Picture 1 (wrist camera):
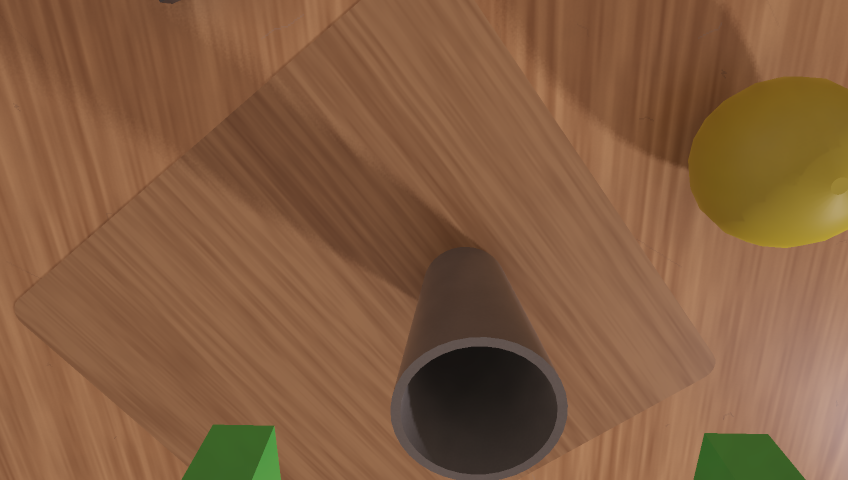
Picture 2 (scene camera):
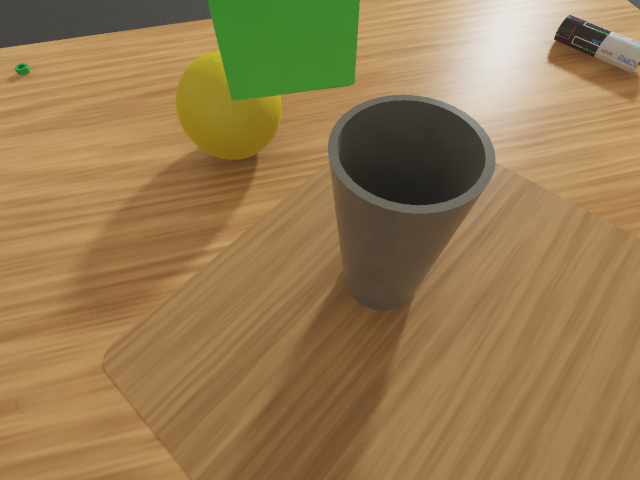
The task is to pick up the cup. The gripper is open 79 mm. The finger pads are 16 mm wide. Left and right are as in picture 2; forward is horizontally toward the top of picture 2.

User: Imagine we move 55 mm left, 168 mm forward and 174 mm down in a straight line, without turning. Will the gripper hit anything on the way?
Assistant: Yes.
